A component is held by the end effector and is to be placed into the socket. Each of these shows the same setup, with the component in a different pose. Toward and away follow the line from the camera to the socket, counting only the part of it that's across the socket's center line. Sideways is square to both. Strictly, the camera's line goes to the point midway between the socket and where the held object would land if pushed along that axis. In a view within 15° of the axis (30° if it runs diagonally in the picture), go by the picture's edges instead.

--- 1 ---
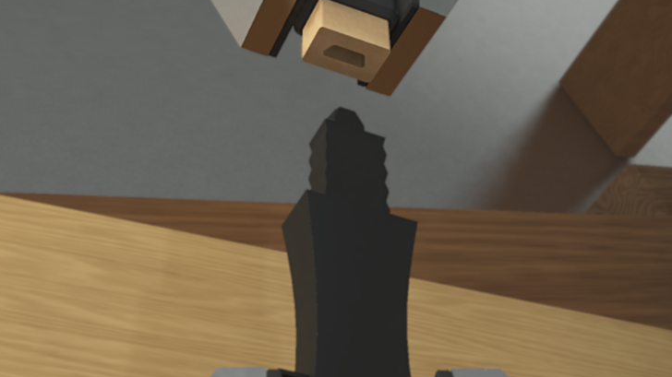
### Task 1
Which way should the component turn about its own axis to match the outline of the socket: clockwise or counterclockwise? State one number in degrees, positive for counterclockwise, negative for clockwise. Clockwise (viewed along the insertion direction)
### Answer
0.0
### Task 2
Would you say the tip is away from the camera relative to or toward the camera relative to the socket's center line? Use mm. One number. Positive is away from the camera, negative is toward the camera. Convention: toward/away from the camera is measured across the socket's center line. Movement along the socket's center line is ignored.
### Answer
0
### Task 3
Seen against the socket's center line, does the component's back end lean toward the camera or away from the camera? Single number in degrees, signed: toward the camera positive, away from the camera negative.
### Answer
0.2
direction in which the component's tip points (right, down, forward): [0.07, -0.78, 0.62]

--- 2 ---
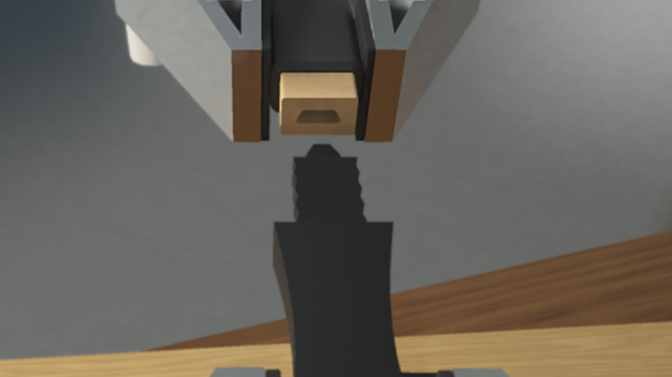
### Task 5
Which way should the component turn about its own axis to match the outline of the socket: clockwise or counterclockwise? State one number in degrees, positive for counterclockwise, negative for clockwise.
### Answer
0.0
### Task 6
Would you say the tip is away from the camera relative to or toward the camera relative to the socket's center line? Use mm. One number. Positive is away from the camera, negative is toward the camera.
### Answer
0
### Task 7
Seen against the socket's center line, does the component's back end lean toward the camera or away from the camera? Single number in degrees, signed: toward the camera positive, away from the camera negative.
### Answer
0.0
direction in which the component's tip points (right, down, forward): [0.01, -0.68, 0.73]

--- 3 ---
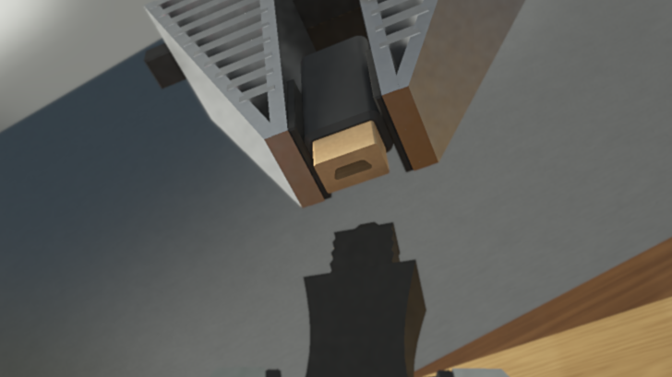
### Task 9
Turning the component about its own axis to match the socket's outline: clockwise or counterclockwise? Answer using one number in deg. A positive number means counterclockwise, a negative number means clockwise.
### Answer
8.5
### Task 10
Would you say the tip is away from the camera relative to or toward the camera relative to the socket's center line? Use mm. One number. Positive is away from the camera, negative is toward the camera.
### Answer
-2
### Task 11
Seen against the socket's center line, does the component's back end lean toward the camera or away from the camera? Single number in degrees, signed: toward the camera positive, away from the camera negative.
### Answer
15.8
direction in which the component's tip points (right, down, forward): [0.16, -0.44, 0.88]

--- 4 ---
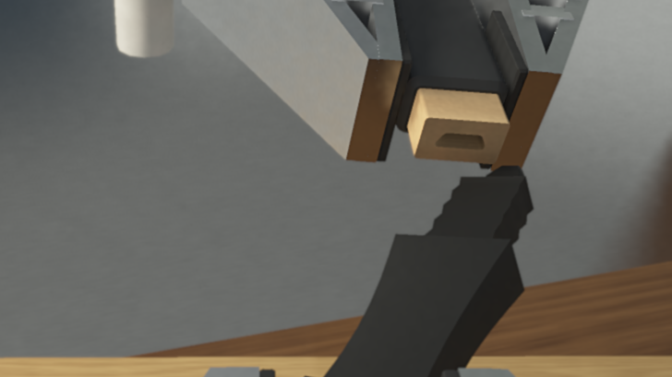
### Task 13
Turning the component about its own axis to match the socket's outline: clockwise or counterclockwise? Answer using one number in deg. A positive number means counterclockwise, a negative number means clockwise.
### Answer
-30.2
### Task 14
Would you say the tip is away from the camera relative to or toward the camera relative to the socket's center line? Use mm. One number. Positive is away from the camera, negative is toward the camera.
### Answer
7
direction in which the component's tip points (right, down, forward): [0.53, -0.61, 0.60]

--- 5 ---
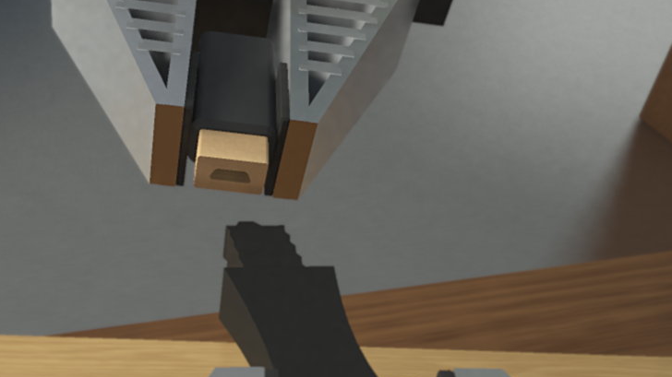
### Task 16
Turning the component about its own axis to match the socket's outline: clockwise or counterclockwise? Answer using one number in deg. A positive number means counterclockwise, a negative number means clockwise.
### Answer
-0.6
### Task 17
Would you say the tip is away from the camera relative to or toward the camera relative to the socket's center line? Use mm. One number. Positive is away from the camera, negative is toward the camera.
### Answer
0
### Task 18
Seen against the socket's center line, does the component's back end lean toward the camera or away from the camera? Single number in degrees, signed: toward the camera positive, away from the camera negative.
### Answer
18.2
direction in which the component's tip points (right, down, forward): [-0.19, -0.44, 0.88]

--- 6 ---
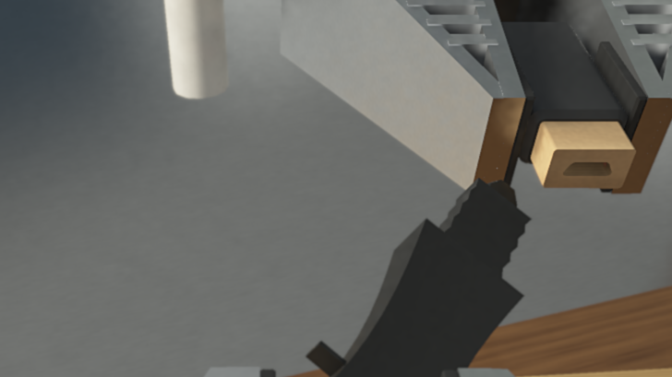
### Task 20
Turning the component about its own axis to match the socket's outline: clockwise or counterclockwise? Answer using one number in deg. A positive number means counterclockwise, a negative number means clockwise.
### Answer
25.2
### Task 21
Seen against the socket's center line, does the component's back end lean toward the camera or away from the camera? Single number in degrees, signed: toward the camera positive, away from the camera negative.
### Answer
17.6
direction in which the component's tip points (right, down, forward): [0.53, -0.55, 0.64]

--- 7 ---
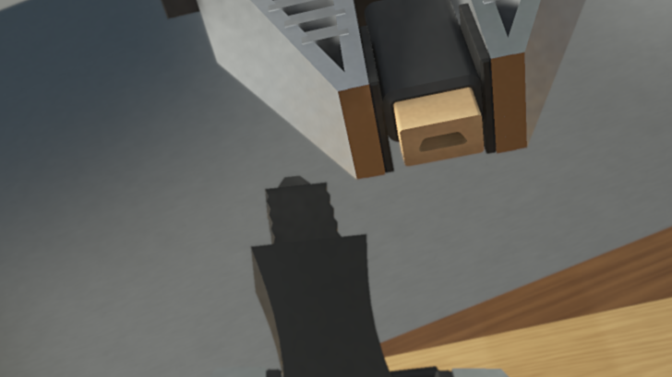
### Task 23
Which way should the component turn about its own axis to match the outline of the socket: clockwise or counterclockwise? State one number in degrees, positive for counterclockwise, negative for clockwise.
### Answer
9.9
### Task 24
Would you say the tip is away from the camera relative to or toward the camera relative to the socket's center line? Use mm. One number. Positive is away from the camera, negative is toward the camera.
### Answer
2
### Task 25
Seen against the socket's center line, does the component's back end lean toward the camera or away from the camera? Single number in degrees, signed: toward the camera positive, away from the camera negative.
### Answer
6.0
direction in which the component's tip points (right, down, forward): [-0.06, -0.59, 0.81]

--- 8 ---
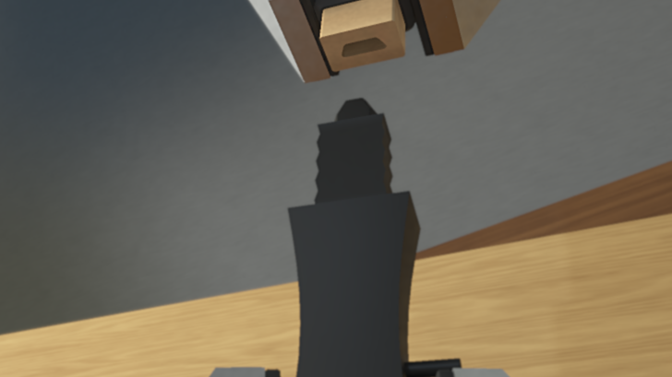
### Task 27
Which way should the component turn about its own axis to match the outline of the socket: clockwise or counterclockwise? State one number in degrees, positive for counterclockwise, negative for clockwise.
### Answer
3.2
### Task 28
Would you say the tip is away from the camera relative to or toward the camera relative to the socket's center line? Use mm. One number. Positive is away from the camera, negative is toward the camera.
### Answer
-2
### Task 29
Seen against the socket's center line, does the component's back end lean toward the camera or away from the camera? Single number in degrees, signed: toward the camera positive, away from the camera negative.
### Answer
-2.4
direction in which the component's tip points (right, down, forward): [0.09, -0.80, 0.59]
